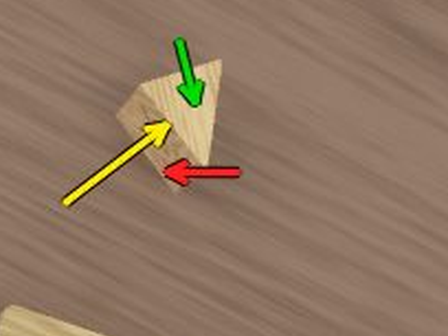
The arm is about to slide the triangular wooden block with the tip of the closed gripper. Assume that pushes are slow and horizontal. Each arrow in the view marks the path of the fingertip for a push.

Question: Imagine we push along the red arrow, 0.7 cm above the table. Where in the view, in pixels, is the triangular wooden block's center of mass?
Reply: (173, 120)

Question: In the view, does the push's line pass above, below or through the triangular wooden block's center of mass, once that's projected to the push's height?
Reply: Below it

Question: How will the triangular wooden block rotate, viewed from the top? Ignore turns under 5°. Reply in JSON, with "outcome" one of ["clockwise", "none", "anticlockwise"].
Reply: {"outcome": "clockwise"}
